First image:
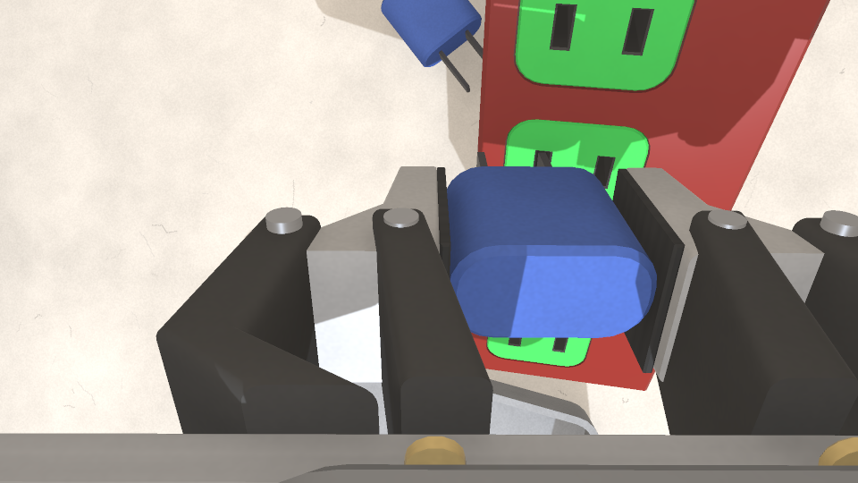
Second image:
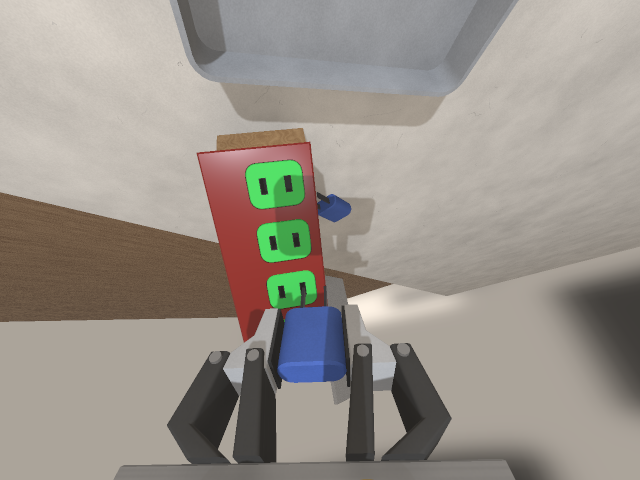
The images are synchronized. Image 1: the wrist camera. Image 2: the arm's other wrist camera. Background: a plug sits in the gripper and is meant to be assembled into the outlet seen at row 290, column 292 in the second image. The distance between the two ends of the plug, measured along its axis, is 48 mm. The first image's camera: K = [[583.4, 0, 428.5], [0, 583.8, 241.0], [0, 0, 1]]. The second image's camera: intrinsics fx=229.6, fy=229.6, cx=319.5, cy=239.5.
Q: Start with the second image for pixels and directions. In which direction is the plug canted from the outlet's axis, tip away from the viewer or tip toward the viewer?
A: toward

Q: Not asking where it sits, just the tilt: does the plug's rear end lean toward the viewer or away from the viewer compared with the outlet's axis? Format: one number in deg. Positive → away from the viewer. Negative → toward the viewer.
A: +15

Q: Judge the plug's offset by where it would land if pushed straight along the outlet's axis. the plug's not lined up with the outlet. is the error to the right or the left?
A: to the right

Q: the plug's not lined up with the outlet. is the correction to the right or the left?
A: to the left

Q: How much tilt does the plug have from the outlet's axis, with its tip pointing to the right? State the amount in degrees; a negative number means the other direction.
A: +10
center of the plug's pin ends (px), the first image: [510, 165]
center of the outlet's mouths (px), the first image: [571, 169]
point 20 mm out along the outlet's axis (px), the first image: [572, 235]
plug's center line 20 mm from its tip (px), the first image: [523, 208]
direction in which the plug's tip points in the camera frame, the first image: [0.00, -0.49, 0.87]
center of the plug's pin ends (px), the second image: [314, 290]
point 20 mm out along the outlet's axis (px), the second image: [293, 309]
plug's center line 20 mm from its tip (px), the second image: [313, 318]
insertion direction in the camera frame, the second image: [-0.14, -0.29, 0.95]
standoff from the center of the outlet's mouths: 2.0 mm
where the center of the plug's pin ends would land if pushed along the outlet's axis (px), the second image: [314, 288]
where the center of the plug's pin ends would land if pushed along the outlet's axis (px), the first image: [510, 160]
